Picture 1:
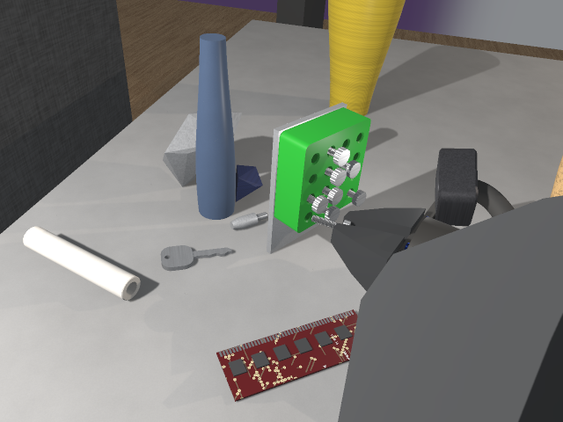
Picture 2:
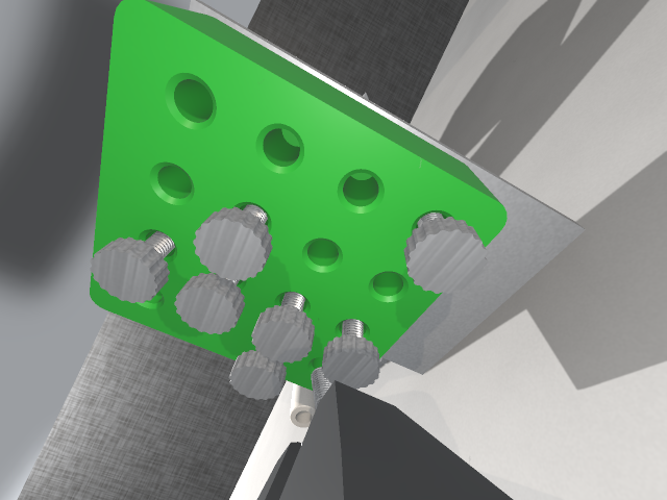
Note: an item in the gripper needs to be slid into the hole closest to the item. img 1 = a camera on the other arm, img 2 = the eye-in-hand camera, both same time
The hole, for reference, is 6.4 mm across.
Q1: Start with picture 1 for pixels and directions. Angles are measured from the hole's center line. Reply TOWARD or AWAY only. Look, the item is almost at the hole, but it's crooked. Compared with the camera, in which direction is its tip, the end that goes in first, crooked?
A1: TOWARD

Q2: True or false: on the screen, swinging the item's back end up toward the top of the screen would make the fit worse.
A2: True

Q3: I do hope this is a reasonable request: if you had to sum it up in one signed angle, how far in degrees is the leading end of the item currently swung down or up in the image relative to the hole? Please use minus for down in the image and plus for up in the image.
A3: -13°

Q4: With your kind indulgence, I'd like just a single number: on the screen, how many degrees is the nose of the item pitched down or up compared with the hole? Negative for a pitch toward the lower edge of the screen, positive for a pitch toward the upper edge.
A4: -13°

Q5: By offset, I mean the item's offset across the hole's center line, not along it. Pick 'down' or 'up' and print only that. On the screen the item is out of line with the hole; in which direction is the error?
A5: up
